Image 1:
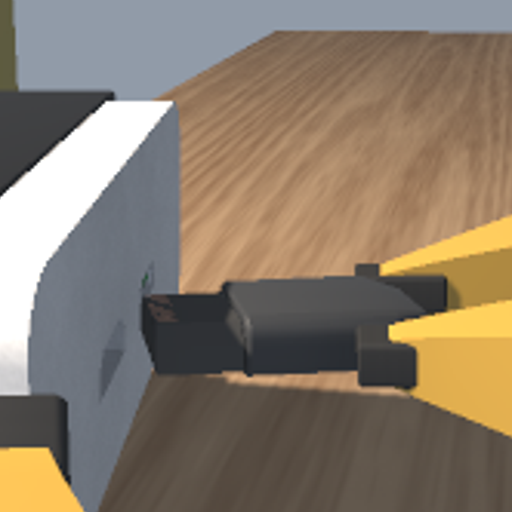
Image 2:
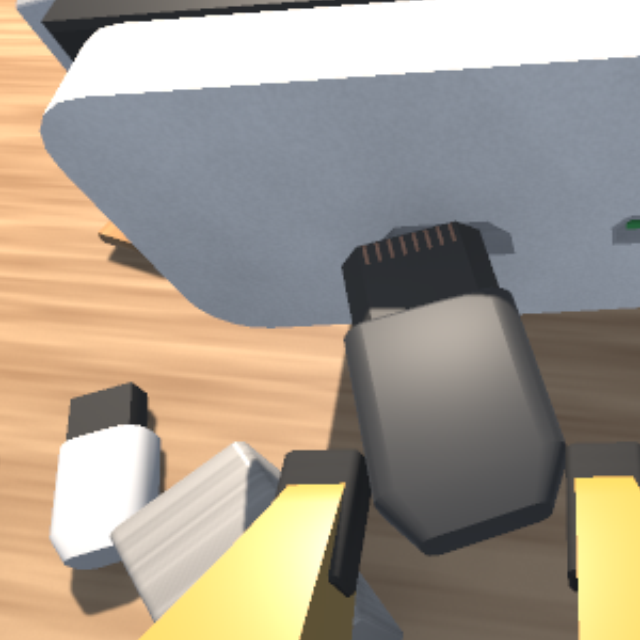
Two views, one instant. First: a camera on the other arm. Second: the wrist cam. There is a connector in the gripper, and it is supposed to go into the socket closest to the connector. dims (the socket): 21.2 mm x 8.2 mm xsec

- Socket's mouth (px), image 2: [446, 241]
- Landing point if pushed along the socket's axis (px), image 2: [416, 216]
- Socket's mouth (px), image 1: [113, 354]
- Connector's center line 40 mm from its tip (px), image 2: [479, 497]
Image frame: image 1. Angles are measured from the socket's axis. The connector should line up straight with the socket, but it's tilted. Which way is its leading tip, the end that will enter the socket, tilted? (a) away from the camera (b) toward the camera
b
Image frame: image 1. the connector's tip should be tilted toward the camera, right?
no
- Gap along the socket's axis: 0.67 cm
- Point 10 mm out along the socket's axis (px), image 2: [441, 291]
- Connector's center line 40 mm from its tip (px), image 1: [386, 319]
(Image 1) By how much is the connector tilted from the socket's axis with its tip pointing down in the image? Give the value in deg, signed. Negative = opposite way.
7
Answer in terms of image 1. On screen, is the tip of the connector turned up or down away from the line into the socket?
down
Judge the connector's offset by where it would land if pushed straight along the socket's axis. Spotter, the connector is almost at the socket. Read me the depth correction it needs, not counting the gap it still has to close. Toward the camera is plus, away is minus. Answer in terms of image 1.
-5.5 mm
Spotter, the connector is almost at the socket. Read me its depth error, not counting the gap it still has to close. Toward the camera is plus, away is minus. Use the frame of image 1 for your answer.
+5.5 mm
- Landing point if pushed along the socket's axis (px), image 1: [108, 328]
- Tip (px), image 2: [412, 249]
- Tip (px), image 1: [147, 330]
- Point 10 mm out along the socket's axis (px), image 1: [170, 358]
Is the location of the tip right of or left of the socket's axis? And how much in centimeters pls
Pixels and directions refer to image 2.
Left, 0.49 cm
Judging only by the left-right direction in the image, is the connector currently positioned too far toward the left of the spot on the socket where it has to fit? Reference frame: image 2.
Yes
